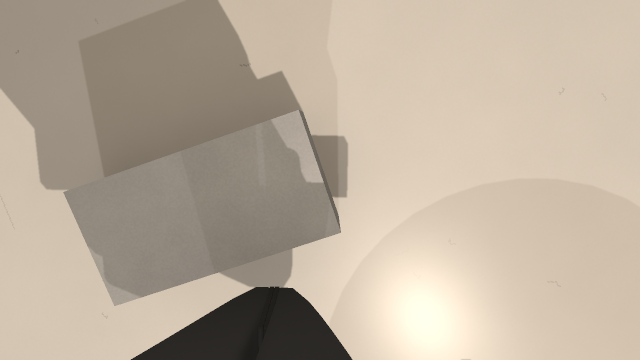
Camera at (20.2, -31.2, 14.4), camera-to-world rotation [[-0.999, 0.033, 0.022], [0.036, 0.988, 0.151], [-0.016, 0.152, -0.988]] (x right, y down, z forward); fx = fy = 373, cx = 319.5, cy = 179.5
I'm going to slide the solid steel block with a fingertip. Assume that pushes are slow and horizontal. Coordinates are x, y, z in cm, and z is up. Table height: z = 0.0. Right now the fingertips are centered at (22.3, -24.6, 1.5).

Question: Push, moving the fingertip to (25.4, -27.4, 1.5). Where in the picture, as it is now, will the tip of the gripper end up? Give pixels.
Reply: (185, 235)

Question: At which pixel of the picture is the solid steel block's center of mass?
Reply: (213, 204)

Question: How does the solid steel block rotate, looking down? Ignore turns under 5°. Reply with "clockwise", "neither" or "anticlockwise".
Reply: clockwise

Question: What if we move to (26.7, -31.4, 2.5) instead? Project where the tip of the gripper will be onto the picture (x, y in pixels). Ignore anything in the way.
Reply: (120, 125)
